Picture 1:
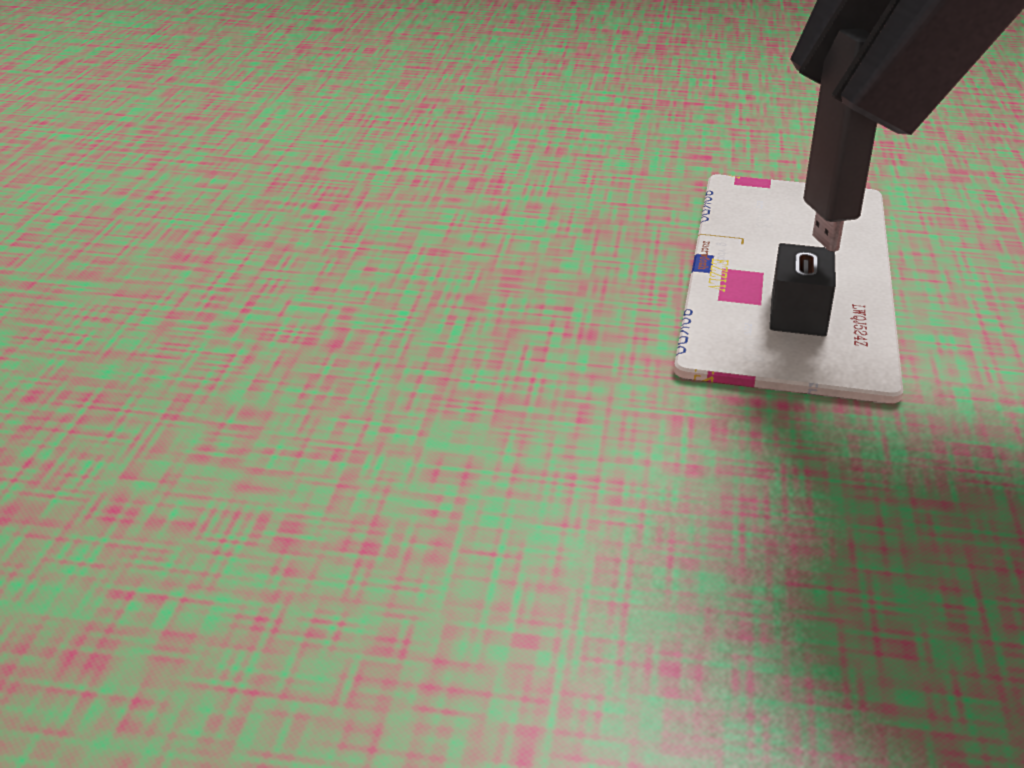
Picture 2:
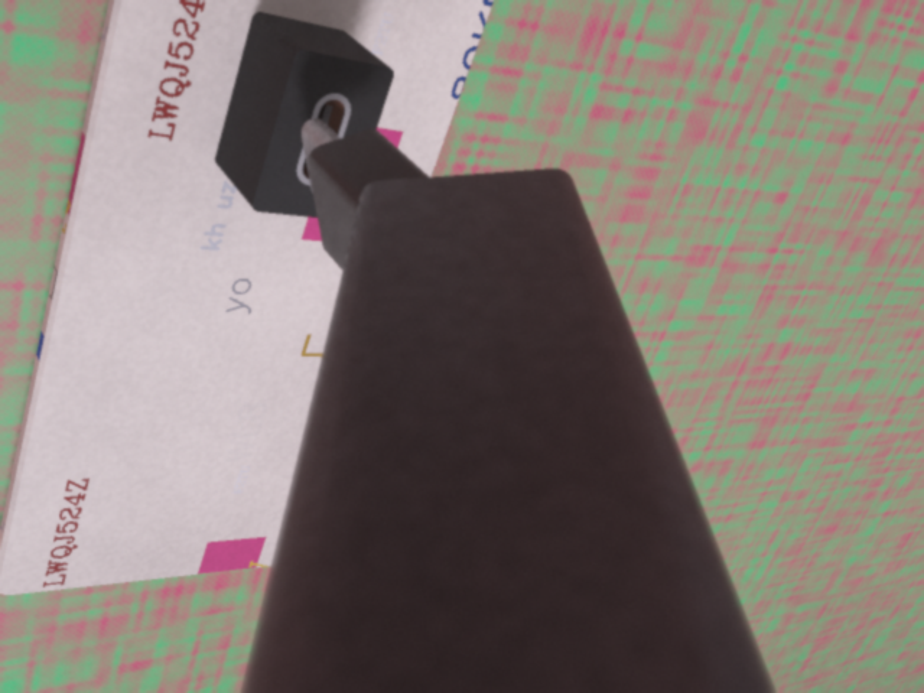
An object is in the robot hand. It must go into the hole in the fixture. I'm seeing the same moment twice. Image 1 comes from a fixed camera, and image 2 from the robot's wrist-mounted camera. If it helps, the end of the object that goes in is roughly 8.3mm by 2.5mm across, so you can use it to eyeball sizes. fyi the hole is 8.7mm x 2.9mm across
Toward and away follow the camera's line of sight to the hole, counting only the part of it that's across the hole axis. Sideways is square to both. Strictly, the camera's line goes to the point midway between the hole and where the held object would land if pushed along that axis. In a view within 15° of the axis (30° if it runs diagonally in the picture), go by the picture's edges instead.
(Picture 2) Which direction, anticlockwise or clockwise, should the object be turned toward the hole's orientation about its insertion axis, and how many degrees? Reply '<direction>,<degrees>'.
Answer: clockwise,27
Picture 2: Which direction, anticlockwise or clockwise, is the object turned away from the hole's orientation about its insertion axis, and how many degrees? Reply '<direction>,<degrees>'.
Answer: anticlockwise,27
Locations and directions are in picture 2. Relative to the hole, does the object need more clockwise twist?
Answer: Yes.
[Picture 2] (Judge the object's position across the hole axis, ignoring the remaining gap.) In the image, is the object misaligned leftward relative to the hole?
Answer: Yes
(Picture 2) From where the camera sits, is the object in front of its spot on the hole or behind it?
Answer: in front
